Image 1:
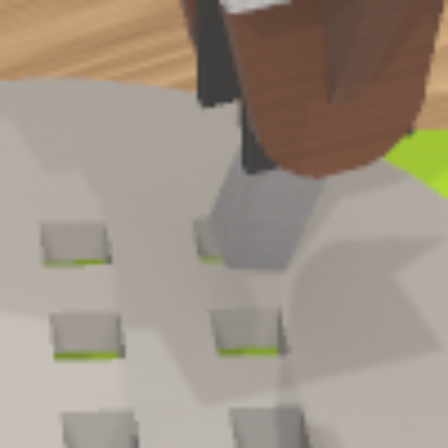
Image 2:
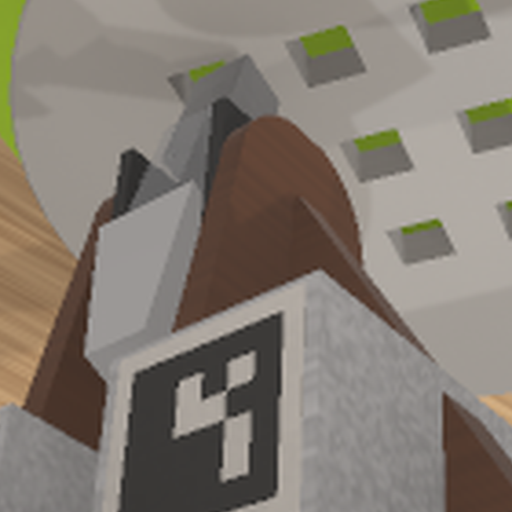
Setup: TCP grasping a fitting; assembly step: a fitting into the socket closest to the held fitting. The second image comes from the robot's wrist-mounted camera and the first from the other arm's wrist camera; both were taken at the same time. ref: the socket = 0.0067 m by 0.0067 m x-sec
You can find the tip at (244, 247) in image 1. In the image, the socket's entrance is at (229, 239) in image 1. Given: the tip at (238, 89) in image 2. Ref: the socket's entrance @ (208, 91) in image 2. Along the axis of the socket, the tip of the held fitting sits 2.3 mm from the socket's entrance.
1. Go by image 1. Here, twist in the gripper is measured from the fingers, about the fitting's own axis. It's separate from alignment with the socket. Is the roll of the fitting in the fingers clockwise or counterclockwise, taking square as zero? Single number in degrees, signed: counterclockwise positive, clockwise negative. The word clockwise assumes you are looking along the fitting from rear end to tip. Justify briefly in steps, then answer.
Across its tip, its midline runs from (215, 245) to (274, 250)
Square in the fingers, that would run from (215, 246) to (273, 248)
So it's rolled about 4° clockwise
Final answer: -4
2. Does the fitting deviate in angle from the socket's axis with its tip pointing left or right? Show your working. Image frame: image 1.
Tip at (244, 247)
10 mm back along its center line: (279, 170)
If it were straight, that would be at (248, 164)
The difference has a component of 30.9 px right
At about 10.71 px/mm, that's 30.9 / 10.71 = 2.9 mm
Its rear end leans asin(2.9 / 10) = 17° that way, so its tip points left
Final answer: left
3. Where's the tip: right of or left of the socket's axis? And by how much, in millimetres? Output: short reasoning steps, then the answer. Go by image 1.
Tip at (244, 247), socket at (229, 239)
Gap along the axis ≈ 2.3 mm
Pushed straight in, it lands at (244, 266)
Its miss has a component of 16.0 px right
Scale that way ≈ 10.39 px/mm
Offset = 16.0 / 10.39 = 1.5 mm
Final answer: right, 1.5 mm
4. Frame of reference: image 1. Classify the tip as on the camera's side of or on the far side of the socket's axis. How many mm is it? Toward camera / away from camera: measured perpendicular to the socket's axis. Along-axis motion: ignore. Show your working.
Image 1: tip at (244, 247), socket at (229, 239)
Image 2: tip at (238, 89), socket at (208, 91)
Let g be the gap along the axis, d the offset away from image 1's camera, and s the offset to the right in image 1
s ≈ 1.5 mm
In image 1 it looks -0.7 mm out along the axis: 0.78 g + 0.63 d = -0.7
In image 2 it looks 3.1 mm across the axis (right is positive): -0.92 d - 0.38 s = 3.1
Solving: g = 2.3 mm, d = -4.0 mm
Final answer: camera's side, 4.0 mm
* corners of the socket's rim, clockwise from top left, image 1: (191, 218), (258, 216), (268, 260), (199, 262)
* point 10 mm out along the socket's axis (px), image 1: (232, 157)
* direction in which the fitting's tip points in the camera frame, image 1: [-0.25, 0.84, 0.47]
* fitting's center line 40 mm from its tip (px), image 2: (156, 314)
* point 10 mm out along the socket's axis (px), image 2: (198, 157)
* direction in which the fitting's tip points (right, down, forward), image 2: [0.11, -0.51, 0.86]
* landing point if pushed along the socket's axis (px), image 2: (240, 74)
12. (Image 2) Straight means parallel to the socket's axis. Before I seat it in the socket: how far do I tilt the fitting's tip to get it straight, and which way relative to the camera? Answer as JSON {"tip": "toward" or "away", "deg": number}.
{"tip": "toward", "deg": 16}
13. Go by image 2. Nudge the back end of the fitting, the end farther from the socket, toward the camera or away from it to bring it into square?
Away from it
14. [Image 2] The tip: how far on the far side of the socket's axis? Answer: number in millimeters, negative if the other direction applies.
-2.9
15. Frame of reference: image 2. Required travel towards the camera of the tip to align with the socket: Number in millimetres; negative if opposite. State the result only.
-2.9
